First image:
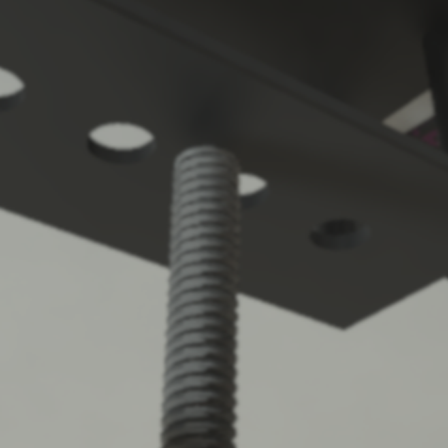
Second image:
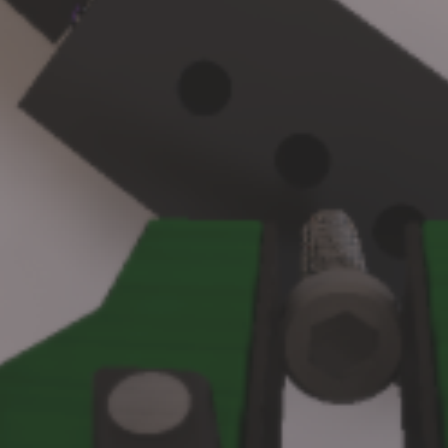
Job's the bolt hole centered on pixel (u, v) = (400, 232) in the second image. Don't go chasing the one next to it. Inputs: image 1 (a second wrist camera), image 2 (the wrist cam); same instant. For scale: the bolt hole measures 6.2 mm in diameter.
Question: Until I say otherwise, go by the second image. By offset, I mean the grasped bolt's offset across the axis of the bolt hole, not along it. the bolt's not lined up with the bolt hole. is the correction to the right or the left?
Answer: to the right

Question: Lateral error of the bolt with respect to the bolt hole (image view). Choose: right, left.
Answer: Left

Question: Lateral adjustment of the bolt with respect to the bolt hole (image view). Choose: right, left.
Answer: Right

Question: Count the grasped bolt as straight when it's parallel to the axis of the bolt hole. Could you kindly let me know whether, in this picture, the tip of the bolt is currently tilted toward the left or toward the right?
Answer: The tip is tilted toward the left.

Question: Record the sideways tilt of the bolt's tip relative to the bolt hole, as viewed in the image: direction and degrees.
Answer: Left, 2.0°

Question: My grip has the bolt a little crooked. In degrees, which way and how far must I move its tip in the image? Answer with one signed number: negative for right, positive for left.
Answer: -2.0°
